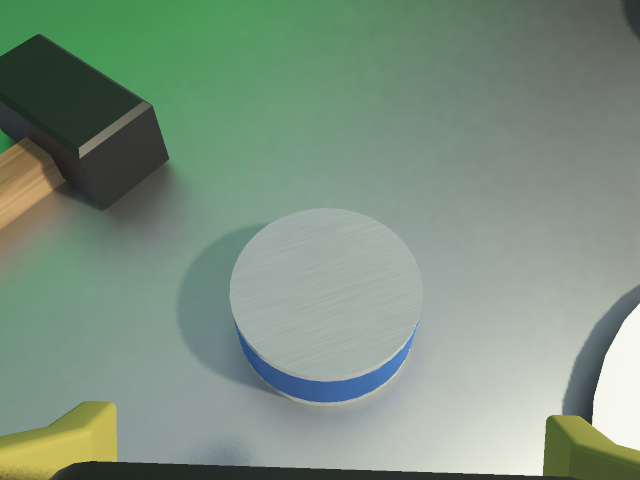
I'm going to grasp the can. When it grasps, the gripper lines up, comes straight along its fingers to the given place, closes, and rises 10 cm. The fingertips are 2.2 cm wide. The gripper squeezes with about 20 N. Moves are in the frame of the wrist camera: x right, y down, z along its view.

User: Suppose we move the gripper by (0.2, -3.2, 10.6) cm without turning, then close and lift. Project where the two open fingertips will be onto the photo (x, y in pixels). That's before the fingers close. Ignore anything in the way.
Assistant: (207, 284) and (455, 291)

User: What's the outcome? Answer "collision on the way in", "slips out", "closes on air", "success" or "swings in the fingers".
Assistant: slips out

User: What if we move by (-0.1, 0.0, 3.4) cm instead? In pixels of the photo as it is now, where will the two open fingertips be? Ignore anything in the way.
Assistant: (150, 407) and (498, 418)

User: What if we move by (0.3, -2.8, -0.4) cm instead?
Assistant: (124, 333) and (562, 346)

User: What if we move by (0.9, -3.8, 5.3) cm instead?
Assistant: (195, 277) and (510, 285)

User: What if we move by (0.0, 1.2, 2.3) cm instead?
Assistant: (143, 458) and (512, 470)

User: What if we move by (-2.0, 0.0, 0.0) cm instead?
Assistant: (36, 443) and (462, 457)

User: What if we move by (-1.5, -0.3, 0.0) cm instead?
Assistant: (55, 433) and (480, 447)

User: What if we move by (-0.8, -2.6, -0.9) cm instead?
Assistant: (71, 344) and (525, 357)
